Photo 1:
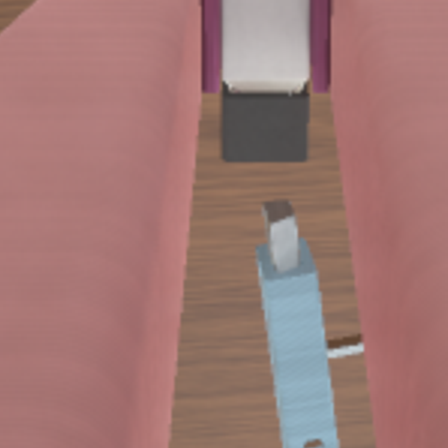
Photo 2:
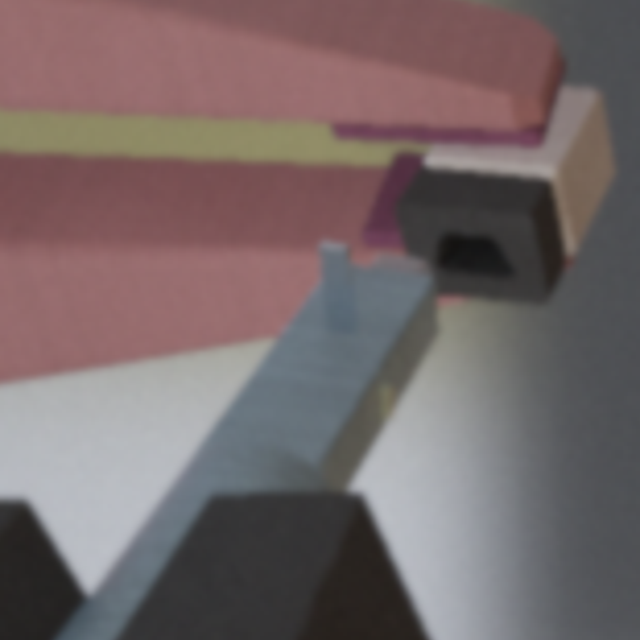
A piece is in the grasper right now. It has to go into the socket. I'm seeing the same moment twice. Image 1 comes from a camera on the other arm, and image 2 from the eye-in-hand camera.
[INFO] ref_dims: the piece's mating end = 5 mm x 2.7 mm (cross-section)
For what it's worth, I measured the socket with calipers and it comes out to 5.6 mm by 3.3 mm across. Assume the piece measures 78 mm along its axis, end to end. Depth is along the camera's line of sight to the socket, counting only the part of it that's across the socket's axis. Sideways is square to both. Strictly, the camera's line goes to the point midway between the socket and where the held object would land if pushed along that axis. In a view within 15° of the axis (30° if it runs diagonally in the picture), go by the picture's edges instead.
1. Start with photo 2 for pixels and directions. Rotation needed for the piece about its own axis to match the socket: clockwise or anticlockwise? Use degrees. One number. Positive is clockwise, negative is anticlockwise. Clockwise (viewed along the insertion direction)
-8
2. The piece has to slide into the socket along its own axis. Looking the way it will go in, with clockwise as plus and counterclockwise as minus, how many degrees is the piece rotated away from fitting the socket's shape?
+8°
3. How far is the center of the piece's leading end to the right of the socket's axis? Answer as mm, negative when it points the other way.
-3
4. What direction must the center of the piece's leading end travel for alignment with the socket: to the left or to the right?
right
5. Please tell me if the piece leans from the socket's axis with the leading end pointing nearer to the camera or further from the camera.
further
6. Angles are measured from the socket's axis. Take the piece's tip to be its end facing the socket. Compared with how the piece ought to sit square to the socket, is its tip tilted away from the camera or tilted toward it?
Away from the camera
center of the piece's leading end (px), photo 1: [279, 210]
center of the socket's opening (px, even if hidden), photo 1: [264, 142]
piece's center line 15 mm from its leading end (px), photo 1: [296, 345]
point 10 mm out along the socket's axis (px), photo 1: [264, 238]
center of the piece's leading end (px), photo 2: [404, 272]
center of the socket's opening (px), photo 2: [472, 255]
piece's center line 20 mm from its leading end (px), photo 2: [328, 388]
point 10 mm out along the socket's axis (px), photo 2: [434, 321]
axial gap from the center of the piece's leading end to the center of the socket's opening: 6 mm
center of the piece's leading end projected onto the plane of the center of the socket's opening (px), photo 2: [426, 236]
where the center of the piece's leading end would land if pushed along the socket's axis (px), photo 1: [279, 154]
